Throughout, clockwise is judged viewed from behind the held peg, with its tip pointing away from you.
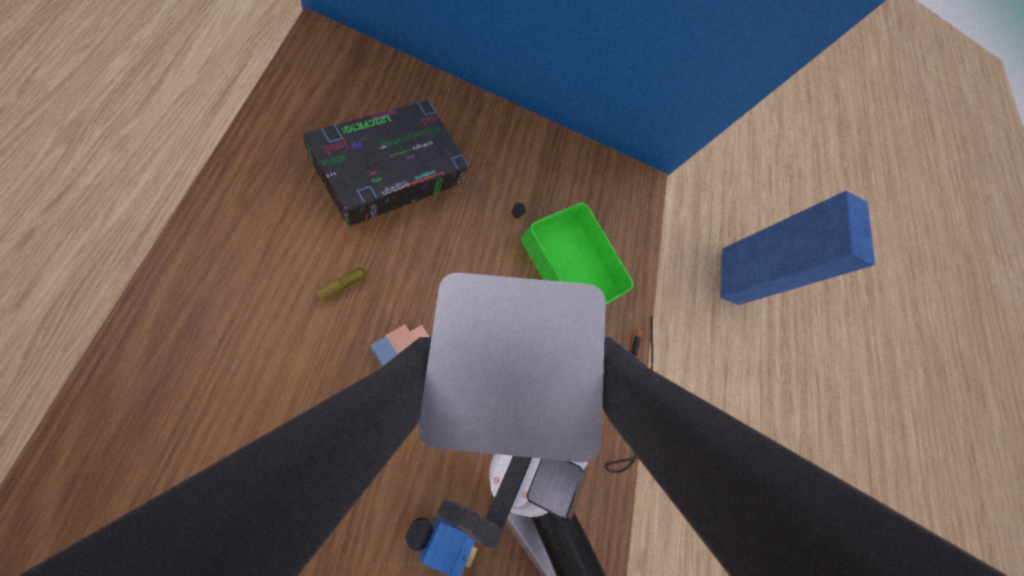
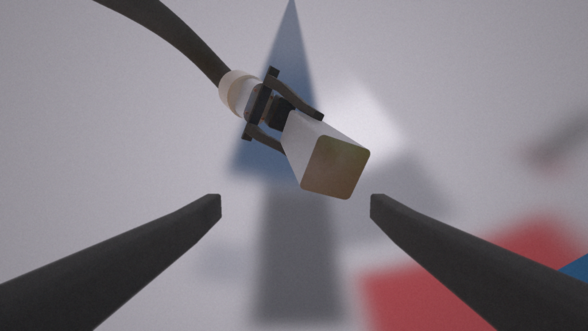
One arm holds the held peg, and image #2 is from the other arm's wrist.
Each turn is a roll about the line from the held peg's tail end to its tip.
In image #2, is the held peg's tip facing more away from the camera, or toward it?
toward

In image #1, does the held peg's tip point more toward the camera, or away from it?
away

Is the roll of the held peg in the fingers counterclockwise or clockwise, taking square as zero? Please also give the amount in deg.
clockwise, 5 deg
